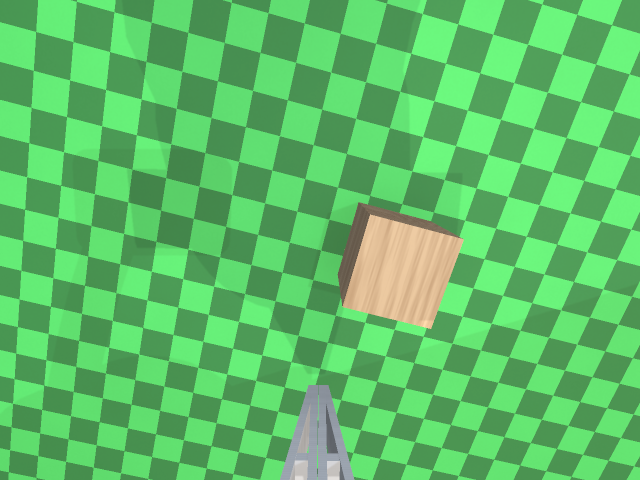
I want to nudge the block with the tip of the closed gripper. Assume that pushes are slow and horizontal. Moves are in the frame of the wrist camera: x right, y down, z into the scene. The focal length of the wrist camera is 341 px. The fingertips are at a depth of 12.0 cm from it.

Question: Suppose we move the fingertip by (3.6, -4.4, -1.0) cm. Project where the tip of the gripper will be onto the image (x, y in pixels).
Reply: (429, 279)

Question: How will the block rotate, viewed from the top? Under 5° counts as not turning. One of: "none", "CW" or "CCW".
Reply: CCW

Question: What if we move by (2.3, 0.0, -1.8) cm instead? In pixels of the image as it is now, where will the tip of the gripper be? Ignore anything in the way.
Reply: (395, 430)

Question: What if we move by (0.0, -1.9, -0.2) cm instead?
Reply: (318, 349)

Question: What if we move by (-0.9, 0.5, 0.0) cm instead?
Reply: (291, 415)
